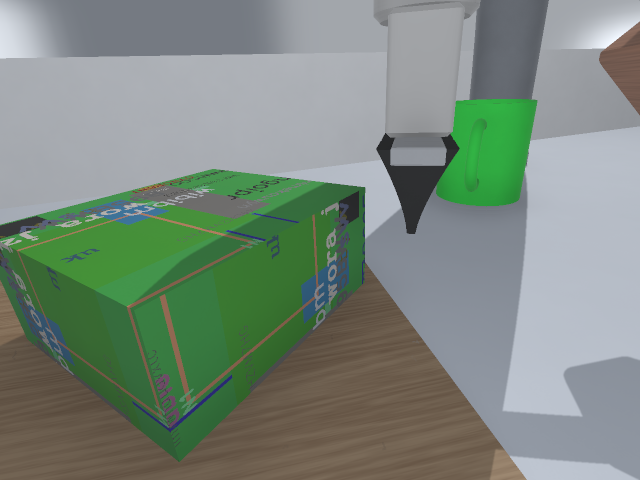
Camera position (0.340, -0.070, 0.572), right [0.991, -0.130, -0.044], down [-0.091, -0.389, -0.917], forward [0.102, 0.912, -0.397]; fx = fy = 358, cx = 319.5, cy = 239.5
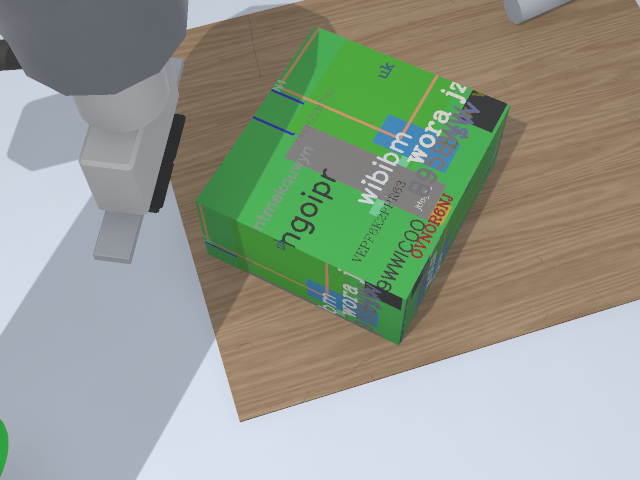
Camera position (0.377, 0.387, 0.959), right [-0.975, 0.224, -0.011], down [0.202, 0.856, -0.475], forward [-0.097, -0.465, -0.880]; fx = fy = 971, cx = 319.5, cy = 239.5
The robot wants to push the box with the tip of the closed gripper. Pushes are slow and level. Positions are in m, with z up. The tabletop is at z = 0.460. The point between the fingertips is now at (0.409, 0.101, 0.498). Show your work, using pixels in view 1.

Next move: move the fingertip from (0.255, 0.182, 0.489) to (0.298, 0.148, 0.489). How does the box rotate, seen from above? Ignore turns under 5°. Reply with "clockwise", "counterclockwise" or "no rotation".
Center of mass: (202, 260)
Path: (160, 220) to (215, 232)
Looking along the push, its line passes 0.033 m left of the center of mass.
Pushing on the left turns it clockwise.
Answer: clockwise
